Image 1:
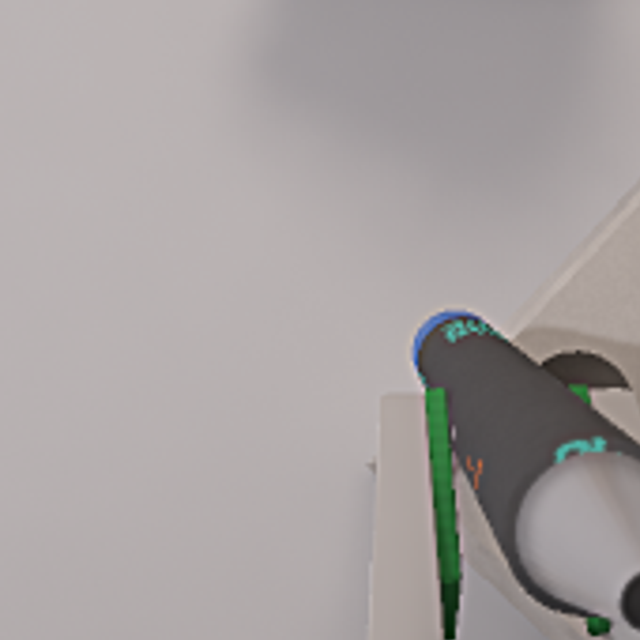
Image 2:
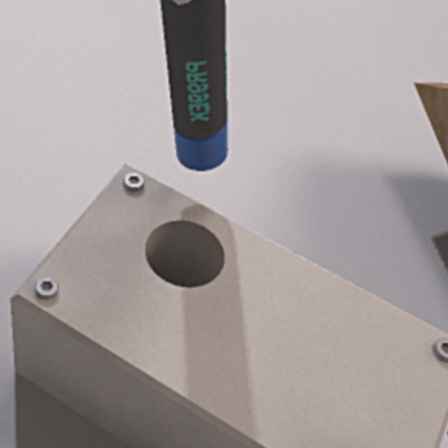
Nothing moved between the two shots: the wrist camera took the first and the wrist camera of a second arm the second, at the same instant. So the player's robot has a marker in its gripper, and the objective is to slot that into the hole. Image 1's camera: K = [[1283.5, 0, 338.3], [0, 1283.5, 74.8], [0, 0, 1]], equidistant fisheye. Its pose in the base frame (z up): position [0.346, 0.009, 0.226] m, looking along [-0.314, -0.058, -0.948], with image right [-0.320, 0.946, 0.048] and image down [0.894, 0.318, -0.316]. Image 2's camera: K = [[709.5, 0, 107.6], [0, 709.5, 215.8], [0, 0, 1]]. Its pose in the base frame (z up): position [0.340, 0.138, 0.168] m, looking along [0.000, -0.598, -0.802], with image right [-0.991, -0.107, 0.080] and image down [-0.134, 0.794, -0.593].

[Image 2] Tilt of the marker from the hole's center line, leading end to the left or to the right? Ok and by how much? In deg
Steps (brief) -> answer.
Leading end at (202,154)
30 mm back along its center line: (196,54)
If it were straight, that would be at (230,53)
The difference has a component of 32.7 px to the left
At about 5.1 px/mm, that's 32.7 / 5.1 = 6.4 mm
Its tail end leans asin(6.4 / 30) = 12° that way, so its leading end points to the right
So: Right, 12 degrees

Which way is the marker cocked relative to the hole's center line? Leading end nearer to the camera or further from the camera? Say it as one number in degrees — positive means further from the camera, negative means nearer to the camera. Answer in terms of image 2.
4

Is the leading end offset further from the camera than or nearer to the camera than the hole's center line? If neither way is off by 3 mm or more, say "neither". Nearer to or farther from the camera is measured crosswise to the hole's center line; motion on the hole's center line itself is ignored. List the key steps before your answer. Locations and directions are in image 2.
Image 2: leading end at (202,154), hole at (184,252)
Image 1: leading end at (454,351), hole at (576,410)
Let g be the gap along the axis, d the offset away from image 2's camera, and s the offset to the right in image 2
s ≈ -2.5 mm
In image 2 it looks 22.9 mm out along the axis: 0.58 g + 0.82 d + 0.01 s = 22.9
In image 1 it looks -14.4 mm out along the axis: 0.24 g - 0.71 d + 0.66 s = -14.4
Solving: g = 9.6 mm, d = 21.2 mm
So: Further
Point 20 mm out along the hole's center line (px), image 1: (610,401)
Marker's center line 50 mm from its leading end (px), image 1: (497,406)
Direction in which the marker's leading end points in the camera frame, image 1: [0.00, 0.10, 0.99]
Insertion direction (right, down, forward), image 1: [-0.05, 0.32, 0.95]
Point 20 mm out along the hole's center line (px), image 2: (201,197)
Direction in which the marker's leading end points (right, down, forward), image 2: [0.15, 0.59, 0.80]
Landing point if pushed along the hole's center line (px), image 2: (194,181)
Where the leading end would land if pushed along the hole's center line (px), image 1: (445,358)
